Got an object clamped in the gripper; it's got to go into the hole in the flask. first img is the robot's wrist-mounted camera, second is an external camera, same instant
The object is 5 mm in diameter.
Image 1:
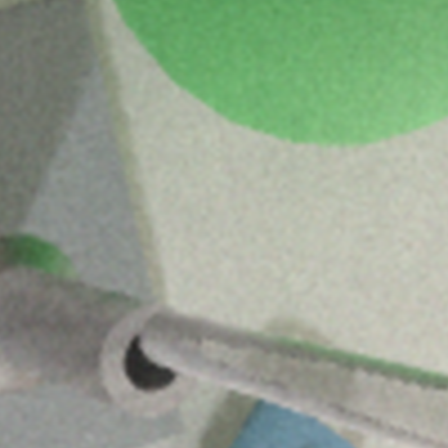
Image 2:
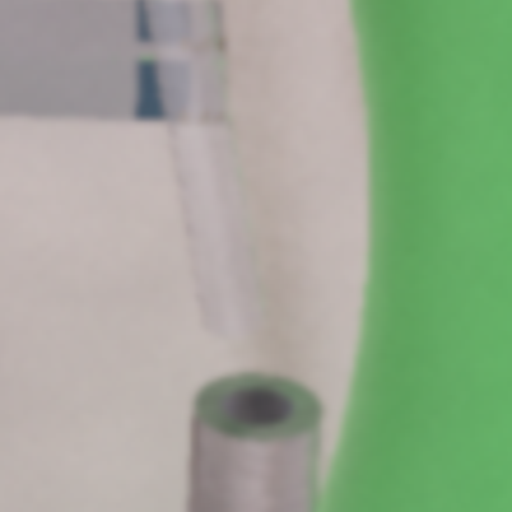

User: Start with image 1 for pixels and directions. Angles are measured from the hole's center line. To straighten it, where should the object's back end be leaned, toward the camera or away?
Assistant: It should be leaned away from the camera.
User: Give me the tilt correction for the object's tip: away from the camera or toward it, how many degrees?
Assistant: Toward the camera, 12°
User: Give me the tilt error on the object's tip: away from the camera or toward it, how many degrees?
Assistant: Away from the camera, 12°
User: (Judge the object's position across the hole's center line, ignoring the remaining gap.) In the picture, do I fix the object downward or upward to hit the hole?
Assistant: Fix it downward in the picture.
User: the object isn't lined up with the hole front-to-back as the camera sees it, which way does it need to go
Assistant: back, away from the camera
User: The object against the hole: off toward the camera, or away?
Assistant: toward the camera
